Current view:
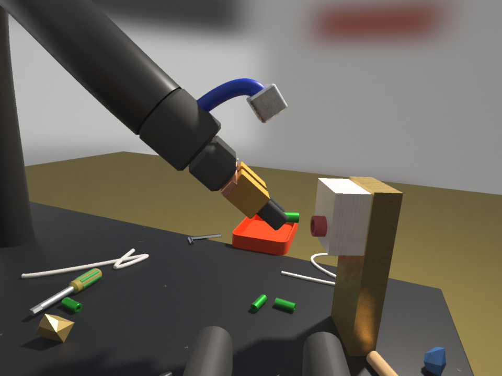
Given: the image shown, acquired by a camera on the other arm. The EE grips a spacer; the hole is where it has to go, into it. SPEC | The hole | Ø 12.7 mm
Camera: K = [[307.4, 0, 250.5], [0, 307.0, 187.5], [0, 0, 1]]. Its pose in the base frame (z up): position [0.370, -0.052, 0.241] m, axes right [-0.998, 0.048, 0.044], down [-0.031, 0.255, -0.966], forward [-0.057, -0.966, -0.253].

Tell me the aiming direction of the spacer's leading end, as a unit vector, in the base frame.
[-1.00, 0.00, 0.00]
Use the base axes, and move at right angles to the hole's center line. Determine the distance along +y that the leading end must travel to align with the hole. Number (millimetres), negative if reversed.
0.4
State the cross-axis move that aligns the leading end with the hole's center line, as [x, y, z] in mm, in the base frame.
[0.0, 0.4, -8.1]
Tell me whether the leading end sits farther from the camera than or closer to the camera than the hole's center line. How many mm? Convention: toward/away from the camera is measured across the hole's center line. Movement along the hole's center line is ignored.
Can't tell exactly from this view: somewhere between 12.0 mm closer and 4.0 mm farther. A closer look or another angle would help.
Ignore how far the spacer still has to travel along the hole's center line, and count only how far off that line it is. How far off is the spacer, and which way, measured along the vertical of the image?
7.8 mm toward the top
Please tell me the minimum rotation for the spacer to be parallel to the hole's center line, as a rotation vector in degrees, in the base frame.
[0, 0, 0]
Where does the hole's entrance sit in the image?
(312, 226)
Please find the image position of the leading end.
(298, 217)
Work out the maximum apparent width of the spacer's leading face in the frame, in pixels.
10 px
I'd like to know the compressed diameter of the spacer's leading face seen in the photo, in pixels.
2 px
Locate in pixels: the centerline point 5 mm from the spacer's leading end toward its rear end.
(292, 217)
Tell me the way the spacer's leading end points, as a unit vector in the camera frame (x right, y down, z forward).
[1.00, 0.03, 0.06]
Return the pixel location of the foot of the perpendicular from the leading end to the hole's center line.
(297, 225)
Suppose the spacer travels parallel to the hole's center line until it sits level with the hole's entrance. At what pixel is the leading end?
(313, 218)
